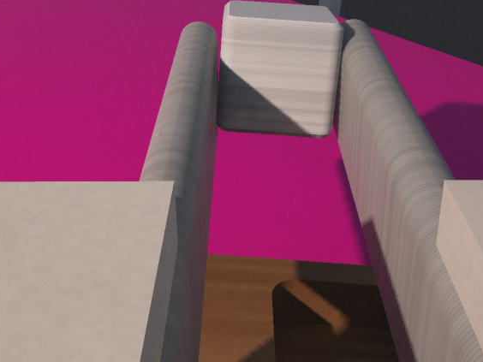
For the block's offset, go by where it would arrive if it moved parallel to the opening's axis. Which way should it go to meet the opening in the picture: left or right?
Right
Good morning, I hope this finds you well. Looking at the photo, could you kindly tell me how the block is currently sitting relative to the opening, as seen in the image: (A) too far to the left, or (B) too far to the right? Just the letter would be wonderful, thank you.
A
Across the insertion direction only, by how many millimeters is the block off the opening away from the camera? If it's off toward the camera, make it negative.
+29 mm
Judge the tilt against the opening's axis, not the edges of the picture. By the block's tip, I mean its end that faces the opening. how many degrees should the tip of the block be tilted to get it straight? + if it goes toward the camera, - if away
-7°
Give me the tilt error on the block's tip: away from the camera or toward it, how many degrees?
Toward the camera, 7°
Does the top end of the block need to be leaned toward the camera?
Yes
